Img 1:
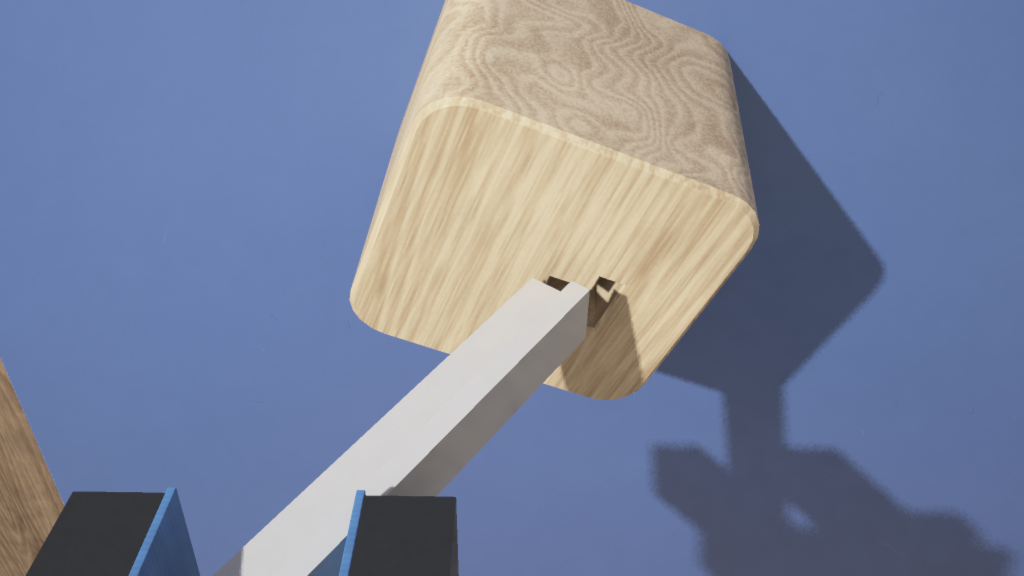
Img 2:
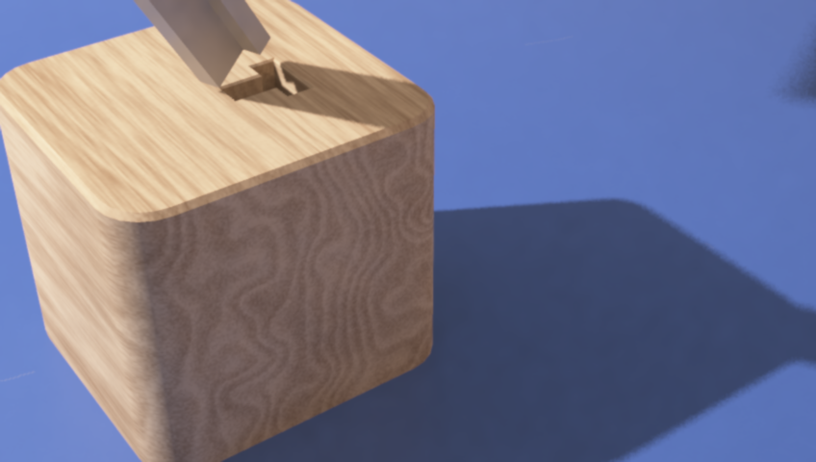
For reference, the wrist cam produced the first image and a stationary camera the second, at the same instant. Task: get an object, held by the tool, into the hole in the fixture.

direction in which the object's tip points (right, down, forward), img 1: [0.59, -0.55, 0.59]
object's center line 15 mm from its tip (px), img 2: [190, 9]
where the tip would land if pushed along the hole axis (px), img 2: [229, 83]
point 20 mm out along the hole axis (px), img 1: [573, 374]
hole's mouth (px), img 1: [577, 298]
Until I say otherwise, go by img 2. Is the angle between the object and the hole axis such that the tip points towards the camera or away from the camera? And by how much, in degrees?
away, 24°
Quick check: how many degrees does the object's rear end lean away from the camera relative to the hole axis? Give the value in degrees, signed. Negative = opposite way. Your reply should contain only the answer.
-24
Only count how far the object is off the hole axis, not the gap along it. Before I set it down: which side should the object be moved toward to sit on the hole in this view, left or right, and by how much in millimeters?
Right, 5.8 millimeters
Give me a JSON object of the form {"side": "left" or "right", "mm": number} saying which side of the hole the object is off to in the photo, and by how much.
{"side": "left", "mm": 5.8}
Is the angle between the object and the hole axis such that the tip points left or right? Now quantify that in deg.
right, 21°
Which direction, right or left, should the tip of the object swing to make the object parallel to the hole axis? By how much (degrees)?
left, 21°
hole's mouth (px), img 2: [260, 83]
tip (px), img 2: [227, 56]
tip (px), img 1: [559, 300]
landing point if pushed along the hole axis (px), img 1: [560, 280]
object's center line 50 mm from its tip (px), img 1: [381, 475]
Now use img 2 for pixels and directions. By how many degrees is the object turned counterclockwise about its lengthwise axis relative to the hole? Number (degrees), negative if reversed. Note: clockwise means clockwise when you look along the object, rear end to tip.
21
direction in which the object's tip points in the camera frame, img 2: [0.31, 0.44, 0.84]
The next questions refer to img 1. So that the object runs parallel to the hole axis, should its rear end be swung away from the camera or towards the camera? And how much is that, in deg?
away, 2°
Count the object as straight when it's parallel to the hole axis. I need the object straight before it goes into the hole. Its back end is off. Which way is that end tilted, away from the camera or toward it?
Toward the camera.
